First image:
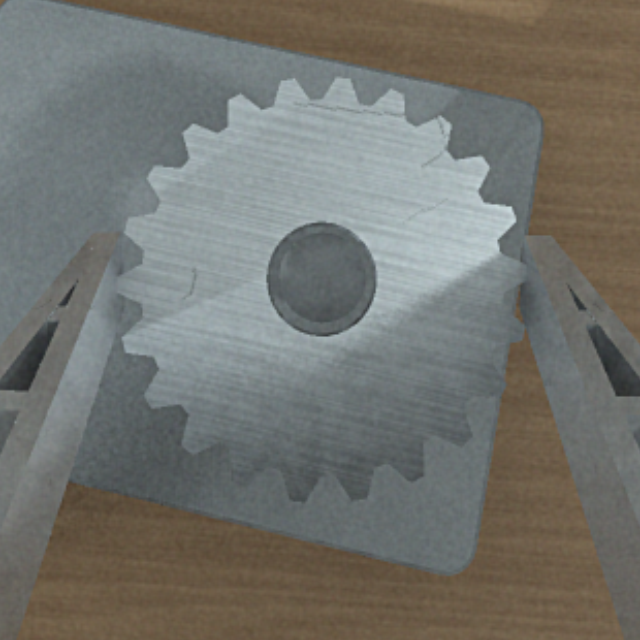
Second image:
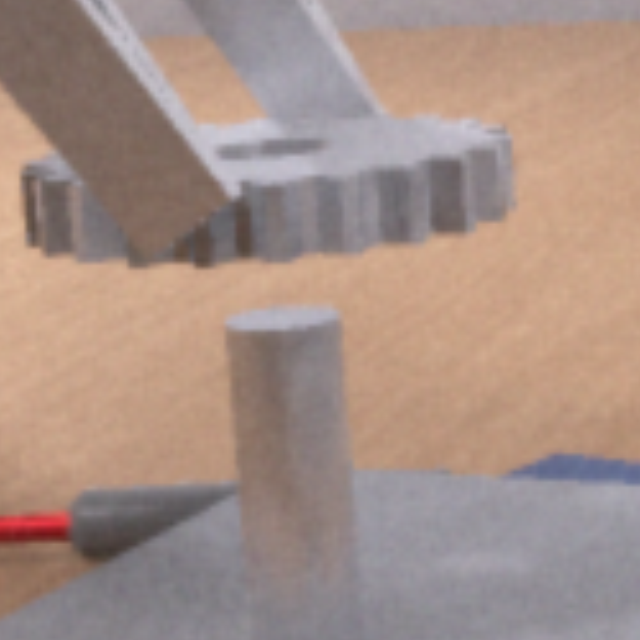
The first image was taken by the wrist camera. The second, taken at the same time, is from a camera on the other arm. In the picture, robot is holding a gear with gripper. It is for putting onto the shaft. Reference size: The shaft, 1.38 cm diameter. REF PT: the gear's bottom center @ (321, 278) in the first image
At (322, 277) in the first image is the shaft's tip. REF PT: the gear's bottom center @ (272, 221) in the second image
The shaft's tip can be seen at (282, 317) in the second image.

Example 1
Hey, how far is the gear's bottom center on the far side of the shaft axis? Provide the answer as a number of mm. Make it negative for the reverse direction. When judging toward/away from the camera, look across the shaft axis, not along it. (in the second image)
+0.2
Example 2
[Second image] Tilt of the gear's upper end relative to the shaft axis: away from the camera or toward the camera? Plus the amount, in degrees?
0°
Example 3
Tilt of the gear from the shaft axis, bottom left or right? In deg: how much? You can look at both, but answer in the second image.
0°
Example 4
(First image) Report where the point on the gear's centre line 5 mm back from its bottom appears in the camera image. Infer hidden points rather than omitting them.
(321, 278)
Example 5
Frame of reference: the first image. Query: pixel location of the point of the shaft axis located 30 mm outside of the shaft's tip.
(322, 275)
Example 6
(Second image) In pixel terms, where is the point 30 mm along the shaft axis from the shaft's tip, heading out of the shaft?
(262, 60)
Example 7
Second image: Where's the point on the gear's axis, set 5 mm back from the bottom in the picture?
(269, 178)
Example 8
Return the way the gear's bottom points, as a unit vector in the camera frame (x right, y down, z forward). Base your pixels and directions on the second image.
[0.06, 0.97, 0.21]
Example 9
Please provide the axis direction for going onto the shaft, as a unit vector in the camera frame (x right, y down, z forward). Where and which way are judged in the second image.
[0.06, 0.98, 0.21]
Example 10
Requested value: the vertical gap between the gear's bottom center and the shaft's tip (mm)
11.4 mm
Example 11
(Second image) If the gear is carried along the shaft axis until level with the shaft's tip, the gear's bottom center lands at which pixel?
(280, 317)
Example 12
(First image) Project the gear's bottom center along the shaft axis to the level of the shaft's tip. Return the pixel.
(321, 279)
